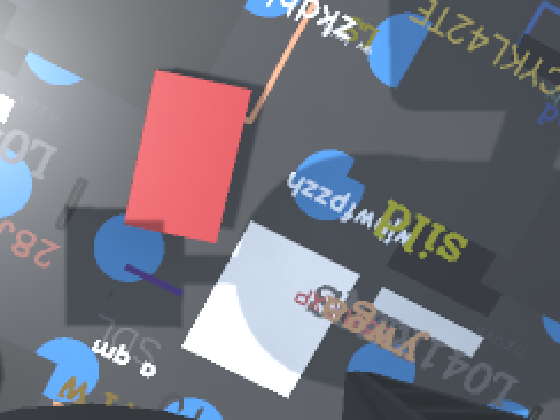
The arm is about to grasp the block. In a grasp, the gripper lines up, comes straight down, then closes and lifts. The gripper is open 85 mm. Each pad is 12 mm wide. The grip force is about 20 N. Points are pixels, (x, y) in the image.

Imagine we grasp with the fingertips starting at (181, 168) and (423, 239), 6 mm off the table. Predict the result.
A finger hits the block on the way in.
